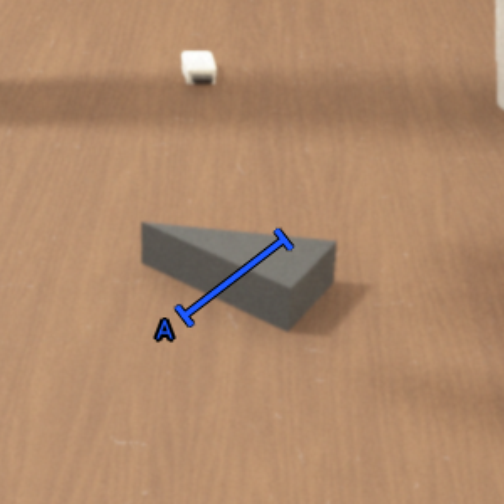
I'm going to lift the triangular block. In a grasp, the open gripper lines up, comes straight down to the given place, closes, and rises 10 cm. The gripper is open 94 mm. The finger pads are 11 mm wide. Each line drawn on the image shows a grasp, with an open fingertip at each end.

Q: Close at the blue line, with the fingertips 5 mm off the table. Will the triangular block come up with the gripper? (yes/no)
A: yes
